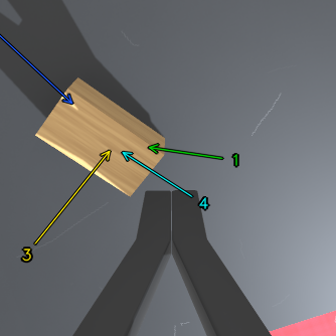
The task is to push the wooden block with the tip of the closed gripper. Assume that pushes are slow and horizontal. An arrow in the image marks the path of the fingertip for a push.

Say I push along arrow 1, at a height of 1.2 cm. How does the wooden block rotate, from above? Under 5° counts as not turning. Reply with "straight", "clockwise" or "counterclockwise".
straight
